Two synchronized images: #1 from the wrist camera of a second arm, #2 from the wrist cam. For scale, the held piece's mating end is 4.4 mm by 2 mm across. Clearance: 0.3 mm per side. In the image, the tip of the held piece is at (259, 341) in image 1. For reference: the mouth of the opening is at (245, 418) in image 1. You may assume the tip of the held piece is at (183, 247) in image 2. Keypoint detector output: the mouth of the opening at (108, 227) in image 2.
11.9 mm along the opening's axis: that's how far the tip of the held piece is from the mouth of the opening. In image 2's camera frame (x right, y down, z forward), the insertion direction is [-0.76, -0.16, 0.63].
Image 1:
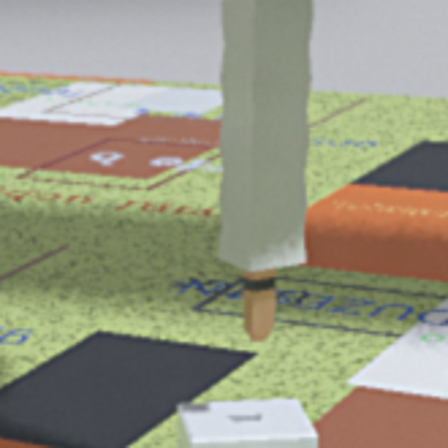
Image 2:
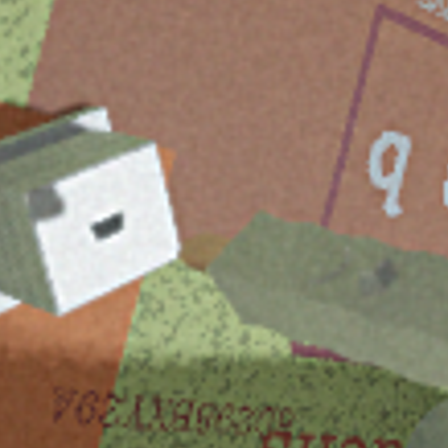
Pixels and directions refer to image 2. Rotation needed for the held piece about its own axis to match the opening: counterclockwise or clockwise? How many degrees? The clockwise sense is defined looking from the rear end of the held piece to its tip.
Clockwise, 21 deg

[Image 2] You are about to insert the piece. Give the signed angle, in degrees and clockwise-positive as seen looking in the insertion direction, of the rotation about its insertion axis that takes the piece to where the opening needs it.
+21°

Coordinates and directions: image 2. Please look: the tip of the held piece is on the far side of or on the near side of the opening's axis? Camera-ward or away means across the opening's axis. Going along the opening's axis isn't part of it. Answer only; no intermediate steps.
Far side

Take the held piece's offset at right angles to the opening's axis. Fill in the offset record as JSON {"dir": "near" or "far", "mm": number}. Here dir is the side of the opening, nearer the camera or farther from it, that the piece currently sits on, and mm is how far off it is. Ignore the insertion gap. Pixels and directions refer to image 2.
{"dir": "far", "mm": 1.9}
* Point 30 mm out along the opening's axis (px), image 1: (249, 213)
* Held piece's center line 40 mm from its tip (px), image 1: (266, 52)
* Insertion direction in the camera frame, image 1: [0.04, 0.92, 0.38]
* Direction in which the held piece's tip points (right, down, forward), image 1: [0.04, 0.92, 0.38]
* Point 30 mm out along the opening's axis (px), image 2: (278, 276)
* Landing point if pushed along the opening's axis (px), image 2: (121, 229)
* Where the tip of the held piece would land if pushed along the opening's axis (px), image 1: (257, 420)
